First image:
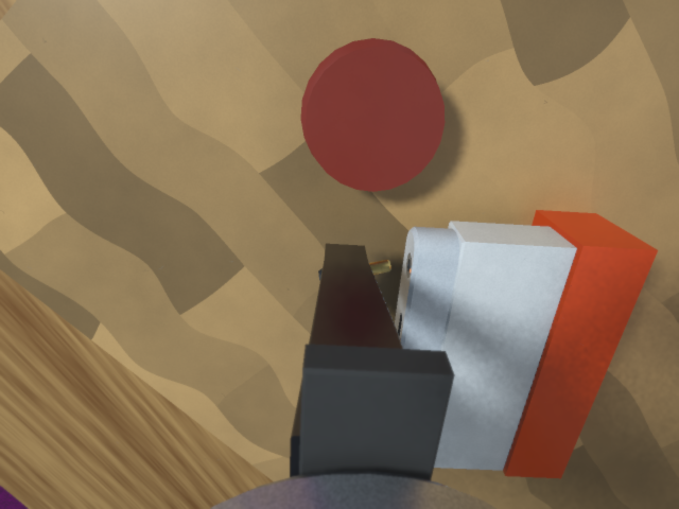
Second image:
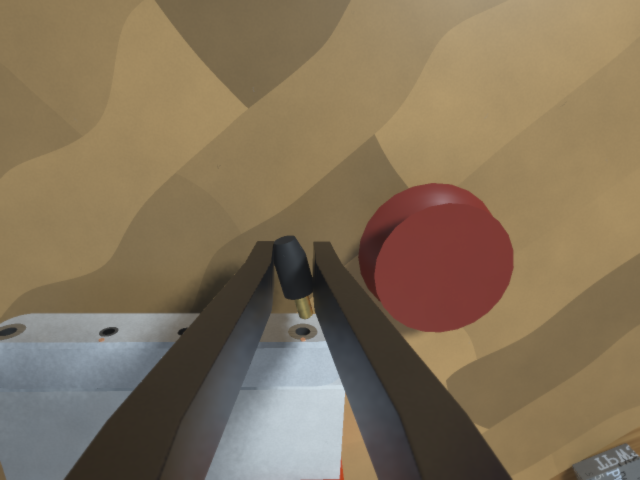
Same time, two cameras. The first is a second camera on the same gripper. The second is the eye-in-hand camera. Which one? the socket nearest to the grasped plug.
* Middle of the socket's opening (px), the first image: (408, 265)
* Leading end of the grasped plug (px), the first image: (390, 265)
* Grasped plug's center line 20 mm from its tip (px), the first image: (346, 273)
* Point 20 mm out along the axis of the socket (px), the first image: (364, 262)
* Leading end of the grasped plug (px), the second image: (306, 316)
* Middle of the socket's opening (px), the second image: (302, 331)
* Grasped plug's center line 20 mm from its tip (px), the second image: (293, 269)
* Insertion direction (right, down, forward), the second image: [-0.03, 0.94, 0.33]
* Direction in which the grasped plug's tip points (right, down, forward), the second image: [0.23, 0.90, 0.36]
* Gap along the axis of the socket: 8.9 mm
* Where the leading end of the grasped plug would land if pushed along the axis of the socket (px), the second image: (306, 336)
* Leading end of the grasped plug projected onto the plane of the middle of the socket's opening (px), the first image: (410, 266)
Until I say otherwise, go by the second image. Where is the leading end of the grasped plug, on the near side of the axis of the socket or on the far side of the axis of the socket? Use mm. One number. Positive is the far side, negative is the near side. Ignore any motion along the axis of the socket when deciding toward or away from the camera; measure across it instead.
-3.5
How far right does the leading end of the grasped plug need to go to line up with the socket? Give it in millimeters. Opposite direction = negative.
-1.4
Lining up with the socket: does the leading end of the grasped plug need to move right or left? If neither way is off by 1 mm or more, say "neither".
Left
